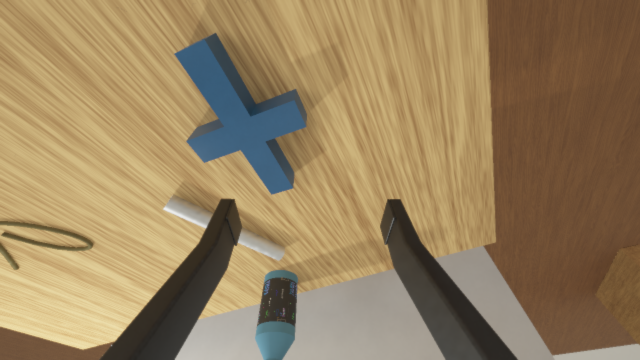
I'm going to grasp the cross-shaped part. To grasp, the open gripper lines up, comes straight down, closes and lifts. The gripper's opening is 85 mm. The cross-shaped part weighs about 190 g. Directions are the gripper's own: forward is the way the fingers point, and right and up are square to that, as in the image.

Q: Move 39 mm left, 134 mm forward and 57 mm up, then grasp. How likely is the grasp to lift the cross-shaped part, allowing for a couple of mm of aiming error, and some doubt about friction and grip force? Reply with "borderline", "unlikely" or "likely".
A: unlikely

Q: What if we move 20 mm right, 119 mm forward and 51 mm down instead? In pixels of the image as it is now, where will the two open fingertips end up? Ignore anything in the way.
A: (291, 164) and (368, 164)

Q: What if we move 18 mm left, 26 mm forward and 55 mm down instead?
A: (236, 234) and (341, 234)
